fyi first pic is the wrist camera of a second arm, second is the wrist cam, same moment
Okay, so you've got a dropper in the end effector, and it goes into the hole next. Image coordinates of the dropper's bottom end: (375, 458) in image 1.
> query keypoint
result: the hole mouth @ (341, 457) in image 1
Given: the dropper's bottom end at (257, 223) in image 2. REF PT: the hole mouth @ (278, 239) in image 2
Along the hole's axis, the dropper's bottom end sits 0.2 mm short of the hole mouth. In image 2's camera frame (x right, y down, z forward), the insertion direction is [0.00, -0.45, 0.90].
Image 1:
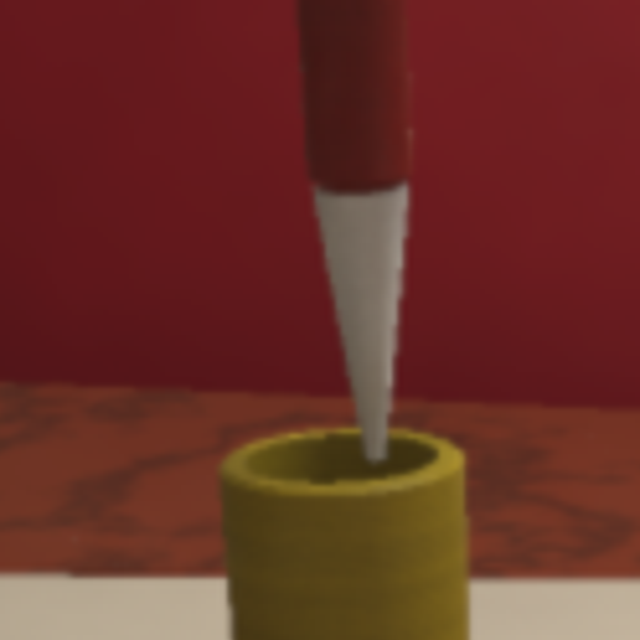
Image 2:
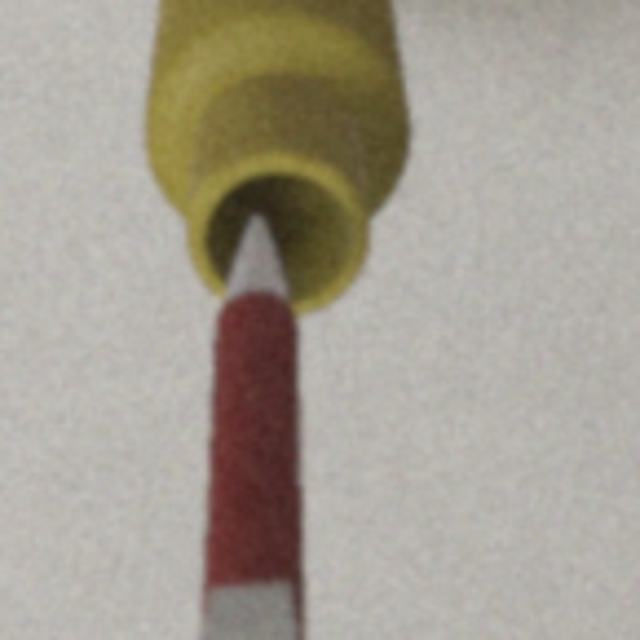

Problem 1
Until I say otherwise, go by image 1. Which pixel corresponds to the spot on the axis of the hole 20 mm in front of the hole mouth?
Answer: (325, 181)
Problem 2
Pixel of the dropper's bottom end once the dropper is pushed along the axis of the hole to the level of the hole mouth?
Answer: (375, 460)
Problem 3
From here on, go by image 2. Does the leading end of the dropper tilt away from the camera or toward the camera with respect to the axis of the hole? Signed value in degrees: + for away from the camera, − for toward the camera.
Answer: 0
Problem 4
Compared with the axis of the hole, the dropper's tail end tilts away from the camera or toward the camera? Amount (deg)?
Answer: 0°
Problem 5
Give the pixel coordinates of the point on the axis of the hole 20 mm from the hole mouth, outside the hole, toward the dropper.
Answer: (279, 341)
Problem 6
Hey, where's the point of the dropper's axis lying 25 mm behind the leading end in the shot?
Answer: (256, 353)
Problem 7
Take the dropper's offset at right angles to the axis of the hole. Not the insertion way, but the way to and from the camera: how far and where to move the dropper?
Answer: 2 mm farther from the camera
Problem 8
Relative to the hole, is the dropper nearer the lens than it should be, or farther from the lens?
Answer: Nearer
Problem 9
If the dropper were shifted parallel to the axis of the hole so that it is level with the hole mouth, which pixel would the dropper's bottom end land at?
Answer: (257, 222)
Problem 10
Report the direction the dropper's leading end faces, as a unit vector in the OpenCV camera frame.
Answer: [0.00, -0.45, 0.89]
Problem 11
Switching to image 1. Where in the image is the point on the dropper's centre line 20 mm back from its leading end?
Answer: (360, 180)
